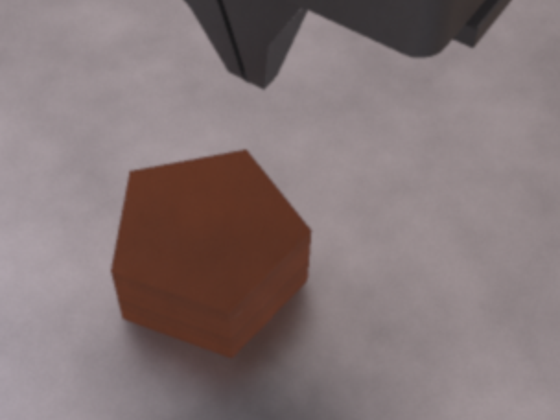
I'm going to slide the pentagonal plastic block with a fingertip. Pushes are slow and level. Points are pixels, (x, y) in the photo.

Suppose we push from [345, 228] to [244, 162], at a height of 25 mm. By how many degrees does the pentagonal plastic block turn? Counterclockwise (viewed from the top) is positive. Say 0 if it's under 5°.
12

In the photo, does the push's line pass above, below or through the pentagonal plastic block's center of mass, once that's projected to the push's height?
Above it

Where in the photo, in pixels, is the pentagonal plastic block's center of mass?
[207, 250]
